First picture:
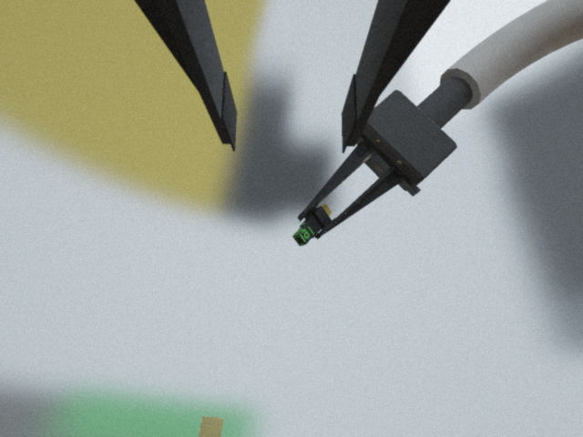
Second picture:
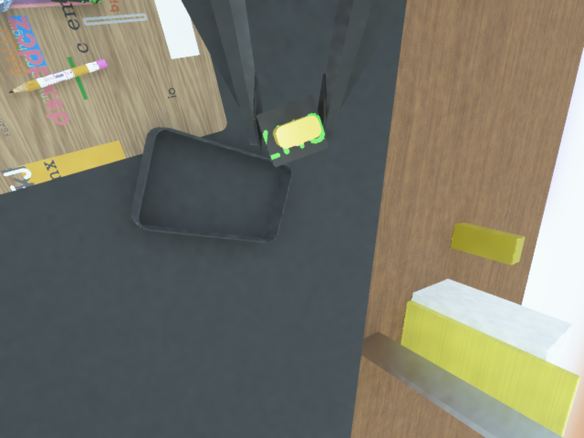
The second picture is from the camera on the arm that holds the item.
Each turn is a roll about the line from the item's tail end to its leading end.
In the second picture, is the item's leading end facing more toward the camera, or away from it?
Away
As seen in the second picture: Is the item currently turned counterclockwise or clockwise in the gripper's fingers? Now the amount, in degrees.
20° counterclockwise
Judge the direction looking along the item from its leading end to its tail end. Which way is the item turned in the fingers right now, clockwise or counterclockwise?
Clockwise
